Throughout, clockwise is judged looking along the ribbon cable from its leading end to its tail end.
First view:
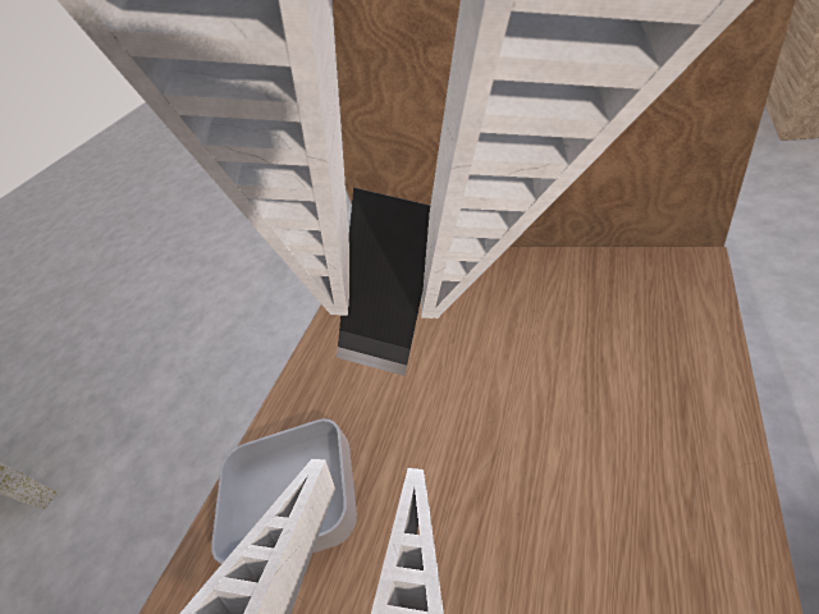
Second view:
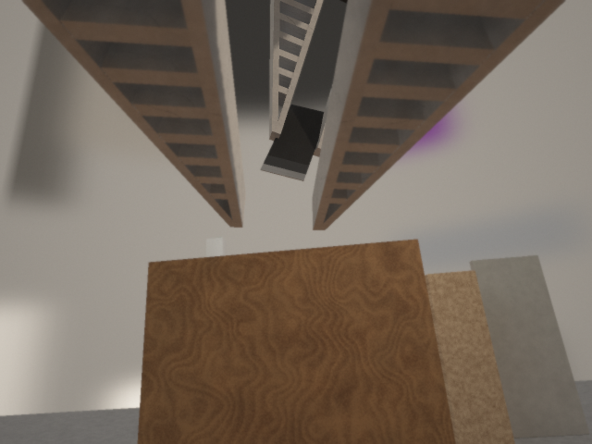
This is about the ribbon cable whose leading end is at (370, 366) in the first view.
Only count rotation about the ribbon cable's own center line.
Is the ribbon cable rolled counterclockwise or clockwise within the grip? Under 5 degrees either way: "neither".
counterclockwise

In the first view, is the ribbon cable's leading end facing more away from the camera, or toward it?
away
